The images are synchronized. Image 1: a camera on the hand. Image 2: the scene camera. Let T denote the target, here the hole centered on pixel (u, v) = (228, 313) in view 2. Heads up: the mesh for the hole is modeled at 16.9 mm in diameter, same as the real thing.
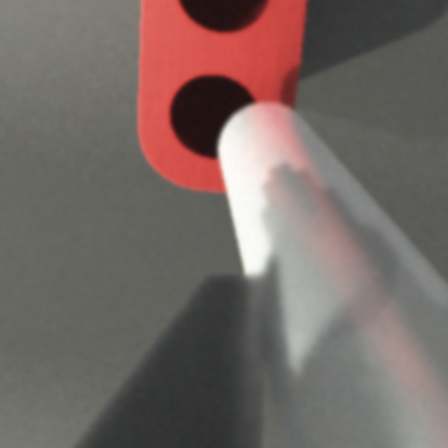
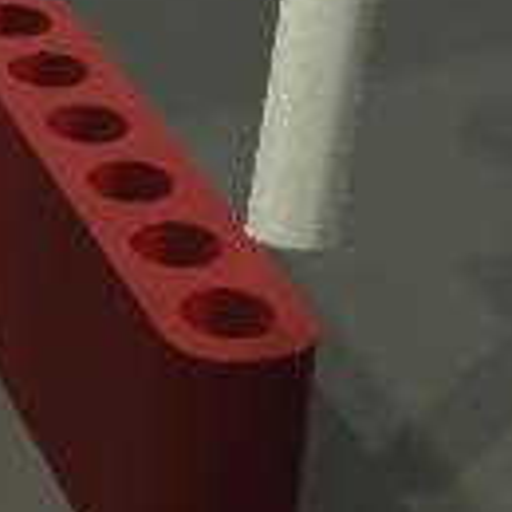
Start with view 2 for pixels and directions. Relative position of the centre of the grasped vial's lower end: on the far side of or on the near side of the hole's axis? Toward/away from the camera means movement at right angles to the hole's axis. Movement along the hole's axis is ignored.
Far side

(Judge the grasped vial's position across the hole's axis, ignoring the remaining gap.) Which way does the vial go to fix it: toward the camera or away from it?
Toward the camera, 4.8 mm.

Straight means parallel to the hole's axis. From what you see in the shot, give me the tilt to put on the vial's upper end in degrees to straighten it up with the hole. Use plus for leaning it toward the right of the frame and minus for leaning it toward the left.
-3.0°

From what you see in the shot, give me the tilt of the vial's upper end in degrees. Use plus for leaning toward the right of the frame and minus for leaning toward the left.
3.0°

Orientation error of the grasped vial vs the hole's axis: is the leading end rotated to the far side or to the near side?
Near side

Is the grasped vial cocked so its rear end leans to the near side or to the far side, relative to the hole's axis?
Far side

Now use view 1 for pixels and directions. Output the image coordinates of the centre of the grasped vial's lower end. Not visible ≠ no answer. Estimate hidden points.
(266, 147)

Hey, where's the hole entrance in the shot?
(213, 117)

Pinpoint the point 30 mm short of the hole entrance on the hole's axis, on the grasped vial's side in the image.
(186, 189)

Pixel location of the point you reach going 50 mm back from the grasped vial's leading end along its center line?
(314, 242)

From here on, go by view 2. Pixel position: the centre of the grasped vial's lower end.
(290, 242)

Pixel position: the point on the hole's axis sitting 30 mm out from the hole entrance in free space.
(244, 154)

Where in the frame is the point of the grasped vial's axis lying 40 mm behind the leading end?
(326, 12)

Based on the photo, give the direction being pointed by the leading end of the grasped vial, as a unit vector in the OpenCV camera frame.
[-0.15, 0.99, 0.04]

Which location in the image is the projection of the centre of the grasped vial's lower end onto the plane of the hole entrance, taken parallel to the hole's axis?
(283, 305)

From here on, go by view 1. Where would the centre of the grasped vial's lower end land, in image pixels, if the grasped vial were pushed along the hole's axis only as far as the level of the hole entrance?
(271, 122)

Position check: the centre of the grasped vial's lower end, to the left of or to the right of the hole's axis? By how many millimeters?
Right, 10.2 mm

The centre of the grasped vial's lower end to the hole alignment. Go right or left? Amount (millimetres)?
Left, 10.2 mm
